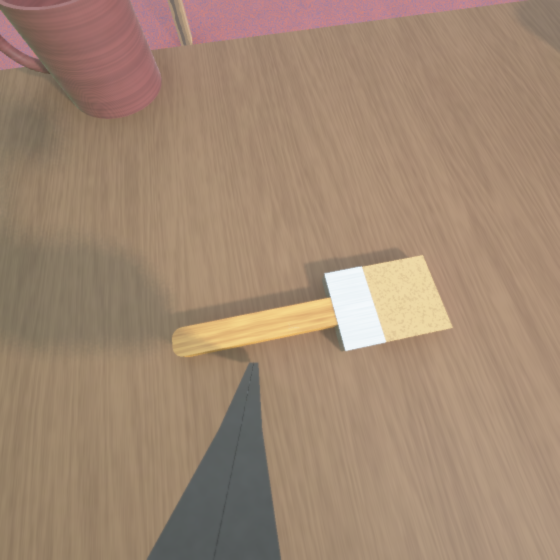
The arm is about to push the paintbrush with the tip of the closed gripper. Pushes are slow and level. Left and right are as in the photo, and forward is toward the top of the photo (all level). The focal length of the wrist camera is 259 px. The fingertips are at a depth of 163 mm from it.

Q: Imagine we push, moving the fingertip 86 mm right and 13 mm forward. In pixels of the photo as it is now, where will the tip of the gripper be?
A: (388, 345)

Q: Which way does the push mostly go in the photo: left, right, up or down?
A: right

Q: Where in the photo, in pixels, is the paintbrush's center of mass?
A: (336, 311)

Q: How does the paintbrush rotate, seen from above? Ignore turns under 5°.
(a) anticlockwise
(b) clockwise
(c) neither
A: a
